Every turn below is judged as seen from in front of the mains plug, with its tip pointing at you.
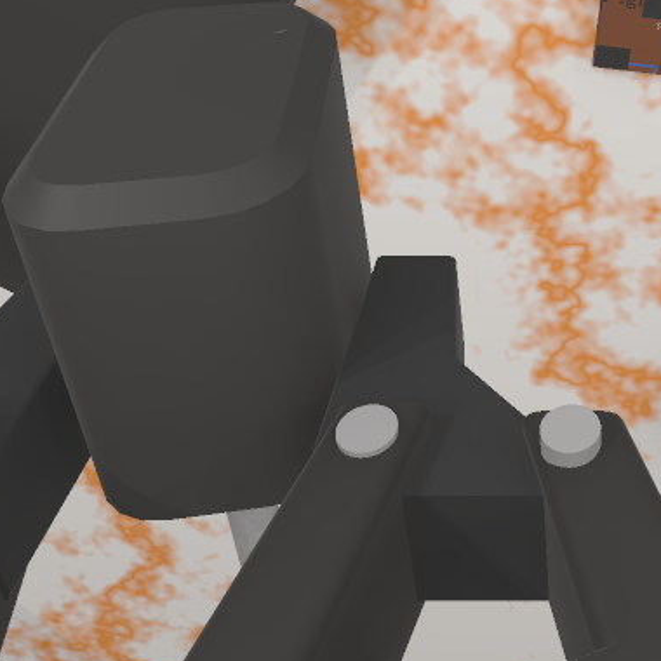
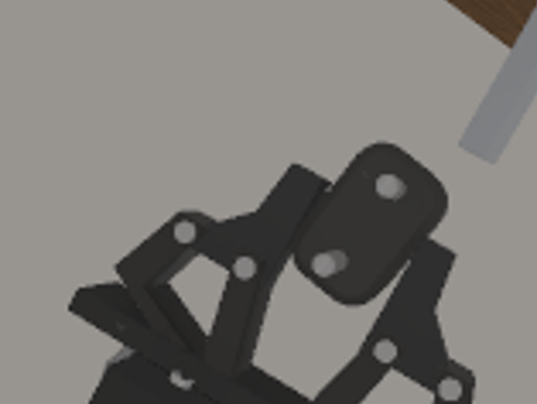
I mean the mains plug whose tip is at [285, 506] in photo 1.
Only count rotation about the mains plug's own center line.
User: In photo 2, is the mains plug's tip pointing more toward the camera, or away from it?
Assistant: Toward

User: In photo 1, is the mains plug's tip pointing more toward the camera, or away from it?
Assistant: Away

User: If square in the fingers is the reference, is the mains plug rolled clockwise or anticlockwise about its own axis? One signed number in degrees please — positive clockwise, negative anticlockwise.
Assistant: 9
